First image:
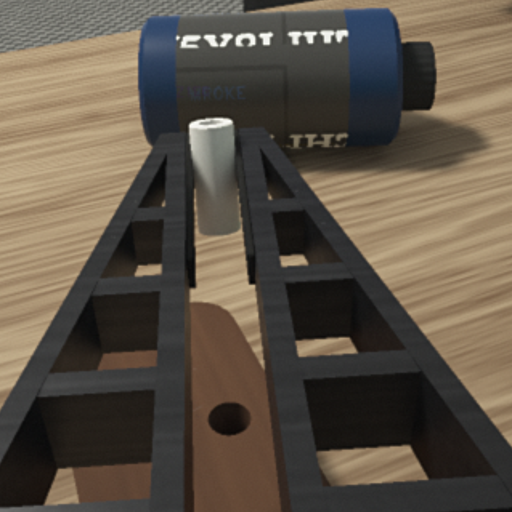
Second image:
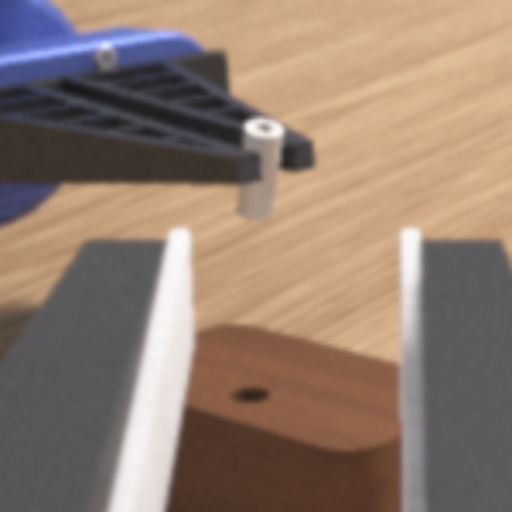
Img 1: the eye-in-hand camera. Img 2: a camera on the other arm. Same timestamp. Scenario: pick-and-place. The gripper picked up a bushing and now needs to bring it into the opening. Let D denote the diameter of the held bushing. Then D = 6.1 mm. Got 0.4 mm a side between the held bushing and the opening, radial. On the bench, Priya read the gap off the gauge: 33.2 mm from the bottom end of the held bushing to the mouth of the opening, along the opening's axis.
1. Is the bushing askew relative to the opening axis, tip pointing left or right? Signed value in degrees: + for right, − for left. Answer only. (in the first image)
1
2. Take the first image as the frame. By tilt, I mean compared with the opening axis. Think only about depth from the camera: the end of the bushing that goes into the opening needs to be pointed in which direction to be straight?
Away from the camera
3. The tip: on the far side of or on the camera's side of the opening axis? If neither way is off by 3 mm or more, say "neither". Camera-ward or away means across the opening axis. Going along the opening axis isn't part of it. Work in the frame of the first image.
far side
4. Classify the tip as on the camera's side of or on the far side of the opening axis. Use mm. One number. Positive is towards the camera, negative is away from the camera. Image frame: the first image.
-3.8
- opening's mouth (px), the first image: [229, 418]
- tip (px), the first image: [219, 228]
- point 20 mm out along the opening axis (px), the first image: [223, 319]
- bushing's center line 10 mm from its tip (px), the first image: [213, 161]
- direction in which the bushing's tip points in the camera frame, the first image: [0.08, 0.97, 0.22]
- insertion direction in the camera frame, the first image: [0.06, 0.89, 0.44]
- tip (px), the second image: [254, 212]
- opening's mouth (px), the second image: [250, 395]
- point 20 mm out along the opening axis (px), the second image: [246, 282]
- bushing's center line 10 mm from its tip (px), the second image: [260, 158]
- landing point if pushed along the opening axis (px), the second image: [260, 402]
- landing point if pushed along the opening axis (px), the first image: [230, 400]
